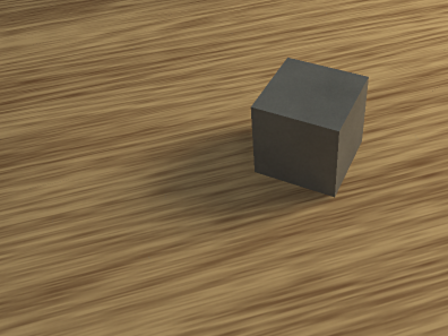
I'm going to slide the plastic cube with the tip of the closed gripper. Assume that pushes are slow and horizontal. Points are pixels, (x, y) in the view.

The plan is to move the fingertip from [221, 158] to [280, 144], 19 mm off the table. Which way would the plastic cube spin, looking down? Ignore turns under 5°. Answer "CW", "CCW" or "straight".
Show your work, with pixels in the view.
In the view, it goes mostly right.
The center of mass is at [310, 125]. Projected to the push's height, it's at [310, 132].
The push's line passes through the center of mass.
Pushing right, through the center of mass, slides it with almost no turn.
Answer: straight
